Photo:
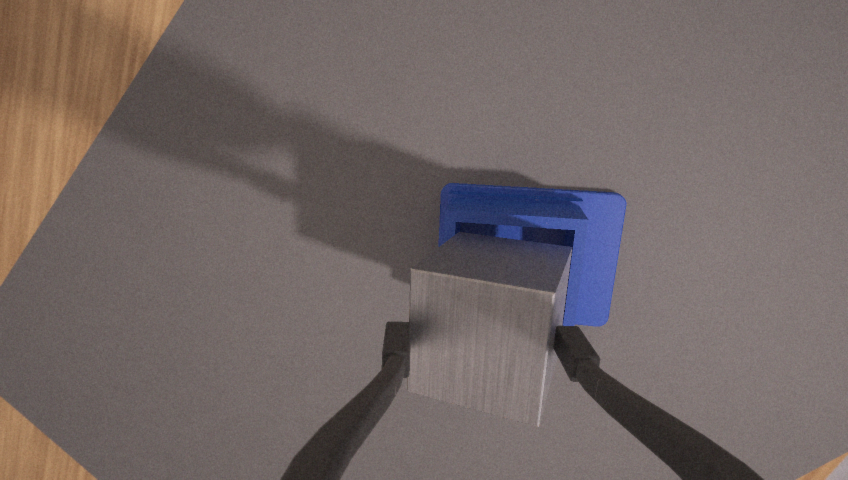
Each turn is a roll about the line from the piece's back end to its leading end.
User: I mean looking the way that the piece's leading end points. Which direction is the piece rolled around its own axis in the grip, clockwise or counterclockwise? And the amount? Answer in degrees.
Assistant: 0°
